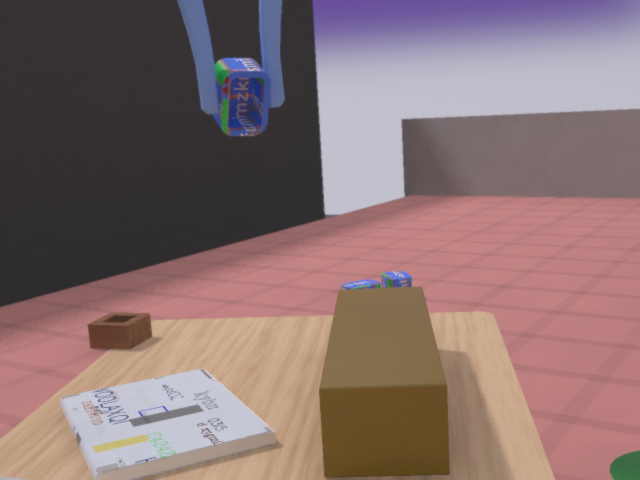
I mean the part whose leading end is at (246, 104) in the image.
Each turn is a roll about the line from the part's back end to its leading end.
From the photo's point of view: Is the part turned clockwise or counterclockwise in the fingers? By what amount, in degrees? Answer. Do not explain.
clockwise, 5°
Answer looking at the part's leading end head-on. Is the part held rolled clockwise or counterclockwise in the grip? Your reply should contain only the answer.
clockwise
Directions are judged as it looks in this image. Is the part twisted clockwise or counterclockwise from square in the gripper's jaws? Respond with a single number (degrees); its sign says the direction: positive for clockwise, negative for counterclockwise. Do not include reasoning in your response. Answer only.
+5
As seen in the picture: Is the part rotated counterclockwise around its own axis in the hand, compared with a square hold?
no
